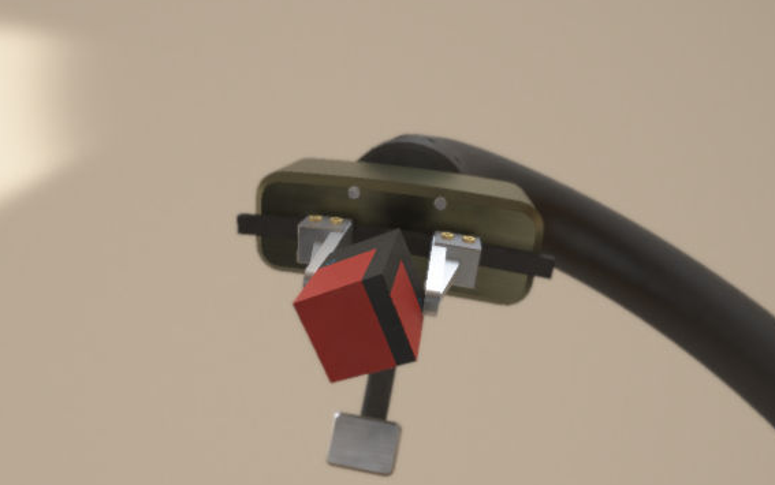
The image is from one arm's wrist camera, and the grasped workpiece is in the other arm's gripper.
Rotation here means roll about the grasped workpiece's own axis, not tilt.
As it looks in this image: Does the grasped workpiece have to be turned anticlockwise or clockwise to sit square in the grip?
clockwise
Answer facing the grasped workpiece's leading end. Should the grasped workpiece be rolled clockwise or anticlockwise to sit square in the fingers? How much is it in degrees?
clockwise, 27°
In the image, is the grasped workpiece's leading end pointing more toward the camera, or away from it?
toward
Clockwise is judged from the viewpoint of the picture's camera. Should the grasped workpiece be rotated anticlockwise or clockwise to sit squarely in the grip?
clockwise
